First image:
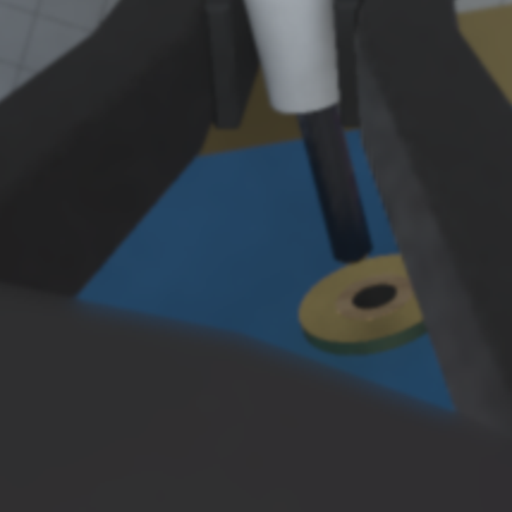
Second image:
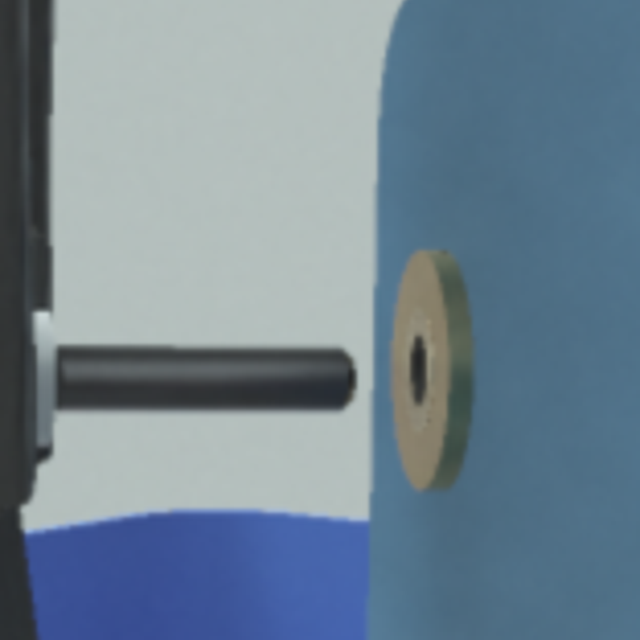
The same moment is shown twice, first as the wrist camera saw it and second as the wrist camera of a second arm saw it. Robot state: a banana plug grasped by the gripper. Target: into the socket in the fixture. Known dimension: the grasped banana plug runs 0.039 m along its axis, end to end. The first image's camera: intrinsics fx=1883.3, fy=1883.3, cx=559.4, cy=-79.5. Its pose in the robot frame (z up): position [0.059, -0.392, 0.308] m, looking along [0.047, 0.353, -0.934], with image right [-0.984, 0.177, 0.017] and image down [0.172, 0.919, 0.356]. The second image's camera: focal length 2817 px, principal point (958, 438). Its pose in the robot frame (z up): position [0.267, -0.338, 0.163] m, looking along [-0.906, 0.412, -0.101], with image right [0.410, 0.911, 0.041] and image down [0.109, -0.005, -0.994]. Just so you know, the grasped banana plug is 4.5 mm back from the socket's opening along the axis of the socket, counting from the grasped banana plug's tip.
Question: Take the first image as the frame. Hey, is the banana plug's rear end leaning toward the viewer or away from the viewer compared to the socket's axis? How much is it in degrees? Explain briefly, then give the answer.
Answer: If it were straight, the banana plug would be seen about 61° from end-on
It's seen about 61° from end-on
Its rear end leans 61 - 61 = 0°
Answer: 0°
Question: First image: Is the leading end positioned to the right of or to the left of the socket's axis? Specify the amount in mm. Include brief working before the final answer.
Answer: Leading end at (354, 256), socket at (374, 296)
Gap along the axis ≈ 4.5 mm
Pushed straight in, it lands at (364, 295)
Its miss has a component of 10.0 px to the left
Scale that way ≈ 10.33 px/mm
Offset = 10.0 / 10.33 = 1.0 mm
Answer: Left, 1.0 mm
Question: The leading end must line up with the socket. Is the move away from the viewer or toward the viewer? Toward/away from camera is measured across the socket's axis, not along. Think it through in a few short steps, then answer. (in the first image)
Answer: The first image: leading end at (354, 256), socket at (374, 296)
The second image: leading end at (351, 379), socket at (419, 370)
Let g be the gap along the axis, d the offset away from the first image's camera, and s the offset to the right in the first image
s ≈ -1.0 mm
In the first image it looks 4.2 mm out along the axis: 0.86 g + 0.51 d = 4.2
In the second image it looks 0.6 mm across the axis (down is positive): 0.99 d + 0.12 s = 0.6
Solving: g = 4.5 mm, d = 0.7 mm
Answer: Toward
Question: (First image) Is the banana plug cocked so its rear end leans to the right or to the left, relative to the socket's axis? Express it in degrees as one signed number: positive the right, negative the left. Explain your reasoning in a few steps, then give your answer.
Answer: Leading end at (354, 256)
20 mm back along its center line: (308, 73)
If it were straight, that would be at (308, 73)
The difference has a component of 0.0 px to the left
At about 10.82 px/mm, that's 0.0 / 10.82 = 0.0 mm
Its rear end leans asin(0.0 / 20) = 0° that way
Answer: 0
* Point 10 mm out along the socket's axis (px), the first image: (352, 208)
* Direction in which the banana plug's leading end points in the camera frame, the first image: [0.18, 0.92, 0.35]
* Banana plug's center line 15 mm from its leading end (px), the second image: (100, 378)
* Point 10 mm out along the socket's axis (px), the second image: (258, 369)
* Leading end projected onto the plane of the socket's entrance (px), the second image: (423, 379)
